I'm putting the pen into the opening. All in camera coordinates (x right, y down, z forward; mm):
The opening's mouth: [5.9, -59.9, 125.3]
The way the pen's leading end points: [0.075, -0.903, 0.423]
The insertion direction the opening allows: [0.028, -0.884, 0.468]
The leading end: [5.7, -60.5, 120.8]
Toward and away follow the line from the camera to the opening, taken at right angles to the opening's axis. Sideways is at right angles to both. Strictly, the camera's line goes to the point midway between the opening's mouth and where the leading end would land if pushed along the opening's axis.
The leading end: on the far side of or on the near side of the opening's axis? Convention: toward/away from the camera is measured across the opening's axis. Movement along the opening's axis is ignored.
Near side
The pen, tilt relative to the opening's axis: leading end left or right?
Right
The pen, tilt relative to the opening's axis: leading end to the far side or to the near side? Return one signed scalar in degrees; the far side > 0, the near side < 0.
-3
